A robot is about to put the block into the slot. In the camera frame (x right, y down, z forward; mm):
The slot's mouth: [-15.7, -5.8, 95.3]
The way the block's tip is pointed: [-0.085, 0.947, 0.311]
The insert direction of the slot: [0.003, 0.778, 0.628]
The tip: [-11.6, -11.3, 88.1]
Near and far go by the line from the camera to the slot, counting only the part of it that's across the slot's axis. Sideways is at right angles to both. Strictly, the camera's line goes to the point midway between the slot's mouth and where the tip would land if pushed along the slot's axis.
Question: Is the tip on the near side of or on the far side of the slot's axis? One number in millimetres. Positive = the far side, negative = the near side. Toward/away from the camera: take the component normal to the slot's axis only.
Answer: -2.9
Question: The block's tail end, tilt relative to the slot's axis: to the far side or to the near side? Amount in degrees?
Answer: 20° to the far side
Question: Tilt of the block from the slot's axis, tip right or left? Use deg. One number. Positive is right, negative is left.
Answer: -9
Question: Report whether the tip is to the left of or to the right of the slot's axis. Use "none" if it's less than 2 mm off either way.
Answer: Right
